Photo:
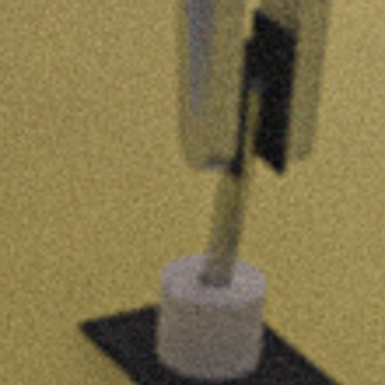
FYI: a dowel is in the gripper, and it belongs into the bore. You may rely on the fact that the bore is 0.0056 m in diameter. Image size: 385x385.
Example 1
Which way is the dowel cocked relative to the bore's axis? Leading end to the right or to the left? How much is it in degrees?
4.4° left
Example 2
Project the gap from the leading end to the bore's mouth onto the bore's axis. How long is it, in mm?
0.3 mm
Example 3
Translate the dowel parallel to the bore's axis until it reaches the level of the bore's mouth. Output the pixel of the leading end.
x=217, y=283
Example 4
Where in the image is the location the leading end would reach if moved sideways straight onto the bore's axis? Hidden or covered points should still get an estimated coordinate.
x=214, y=276
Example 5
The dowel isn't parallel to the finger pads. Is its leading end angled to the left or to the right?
Left
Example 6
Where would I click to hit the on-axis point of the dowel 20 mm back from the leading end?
x=237, y=170
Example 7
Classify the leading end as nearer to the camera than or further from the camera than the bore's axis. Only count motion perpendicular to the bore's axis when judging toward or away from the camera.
Nearer
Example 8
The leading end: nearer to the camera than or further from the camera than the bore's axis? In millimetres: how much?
1.8 mm nearer
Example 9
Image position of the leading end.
x=217, y=281
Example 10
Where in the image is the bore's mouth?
x=214, y=277
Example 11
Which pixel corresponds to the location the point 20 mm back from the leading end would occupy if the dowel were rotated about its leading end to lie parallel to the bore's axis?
x=227, y=165
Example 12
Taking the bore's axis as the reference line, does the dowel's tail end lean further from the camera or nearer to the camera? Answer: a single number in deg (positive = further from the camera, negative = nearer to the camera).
-3.2
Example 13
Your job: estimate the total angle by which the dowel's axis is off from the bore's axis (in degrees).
5.5
